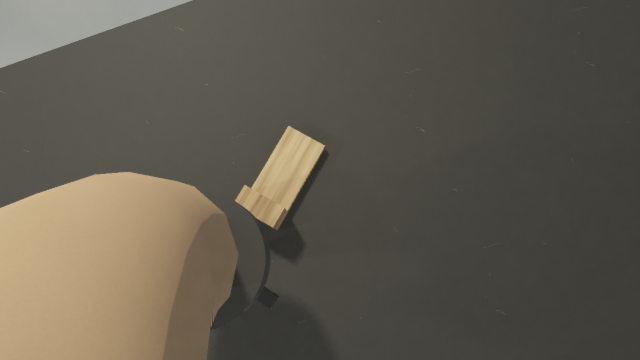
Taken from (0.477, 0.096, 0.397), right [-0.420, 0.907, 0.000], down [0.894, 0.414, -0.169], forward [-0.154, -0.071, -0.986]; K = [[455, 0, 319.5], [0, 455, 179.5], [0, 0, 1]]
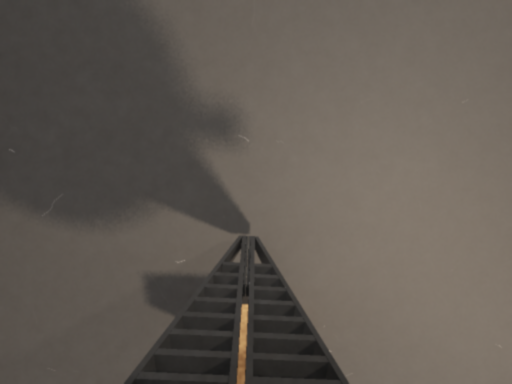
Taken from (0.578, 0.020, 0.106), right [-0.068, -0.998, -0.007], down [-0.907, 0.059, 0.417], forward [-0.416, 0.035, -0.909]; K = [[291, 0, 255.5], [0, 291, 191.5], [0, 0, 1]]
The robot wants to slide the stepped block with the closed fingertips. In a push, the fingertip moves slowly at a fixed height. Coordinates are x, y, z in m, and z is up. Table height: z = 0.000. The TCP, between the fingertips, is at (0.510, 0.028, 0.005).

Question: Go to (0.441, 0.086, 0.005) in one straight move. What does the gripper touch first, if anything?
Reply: The stepped block
